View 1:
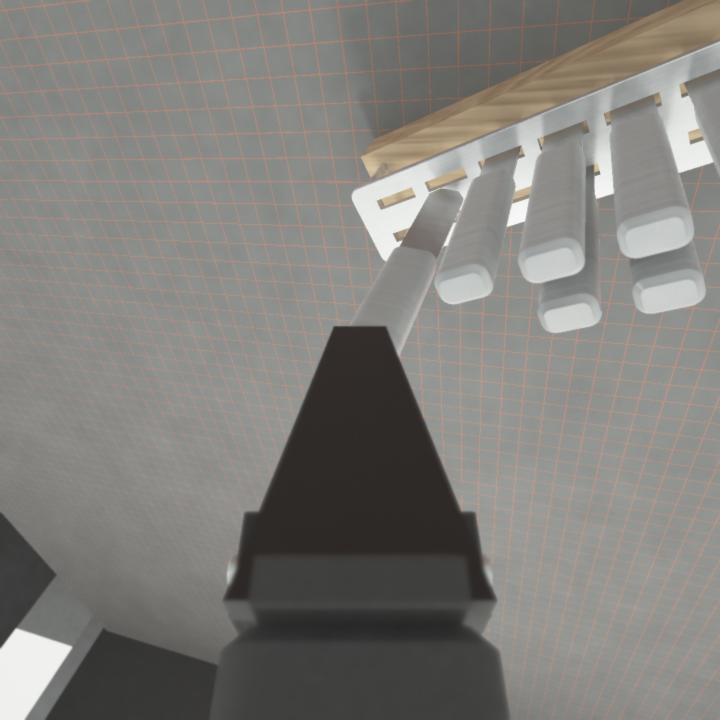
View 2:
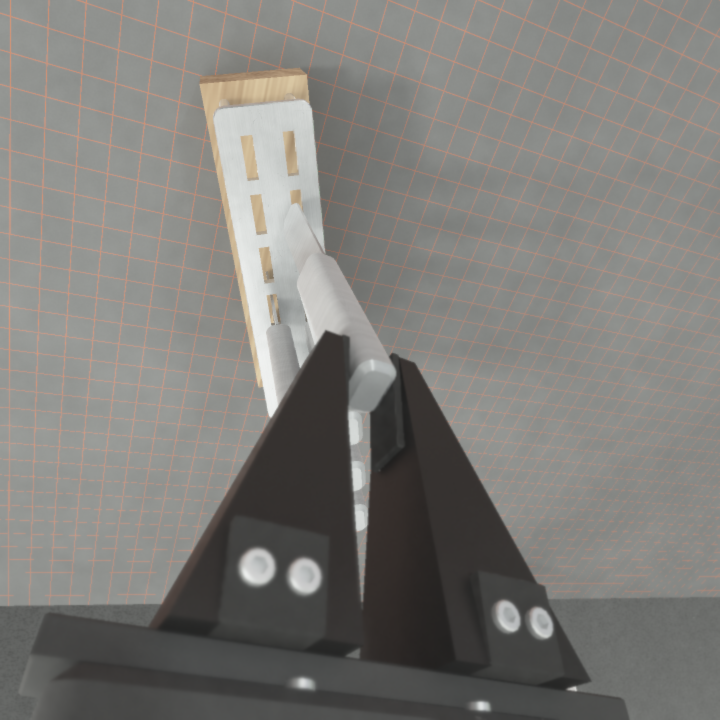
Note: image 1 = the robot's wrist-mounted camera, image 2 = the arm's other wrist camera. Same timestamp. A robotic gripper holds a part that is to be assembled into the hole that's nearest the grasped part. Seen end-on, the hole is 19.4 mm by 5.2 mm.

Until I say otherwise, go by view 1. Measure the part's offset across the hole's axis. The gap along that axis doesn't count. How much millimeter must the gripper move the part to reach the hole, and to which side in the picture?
4 mm to the left
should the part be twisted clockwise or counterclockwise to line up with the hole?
counterclockwise
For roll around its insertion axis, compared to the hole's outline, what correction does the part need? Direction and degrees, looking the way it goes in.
Counterclockwise 30°
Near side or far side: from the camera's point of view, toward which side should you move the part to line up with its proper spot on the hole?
Near side
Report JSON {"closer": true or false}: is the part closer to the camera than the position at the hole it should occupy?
{"closer": false}
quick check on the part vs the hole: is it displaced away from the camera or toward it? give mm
away from the camera, 3 mm
